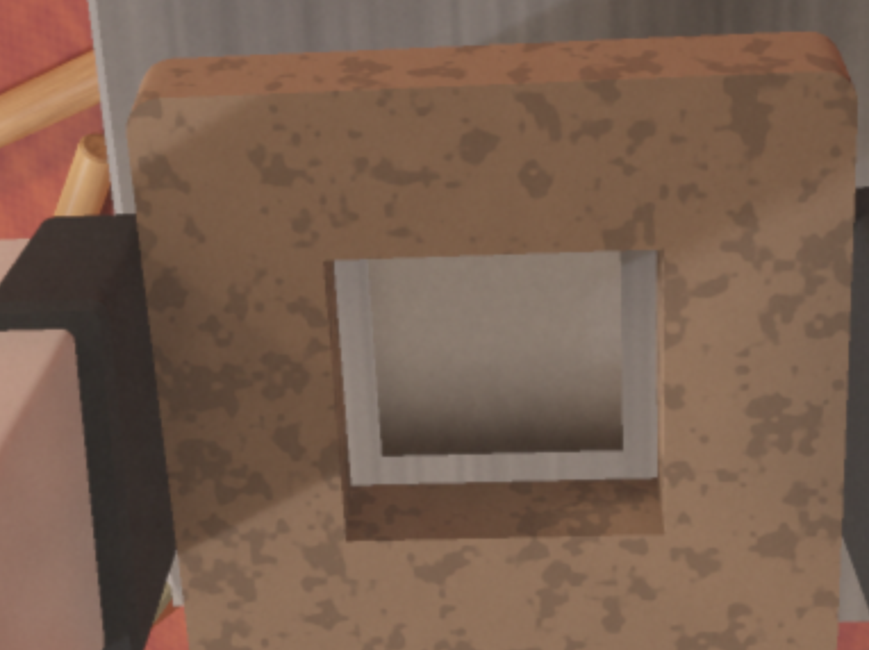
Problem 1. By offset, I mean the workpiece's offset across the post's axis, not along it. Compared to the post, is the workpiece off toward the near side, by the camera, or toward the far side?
Toward the near side, 1.1 mm.
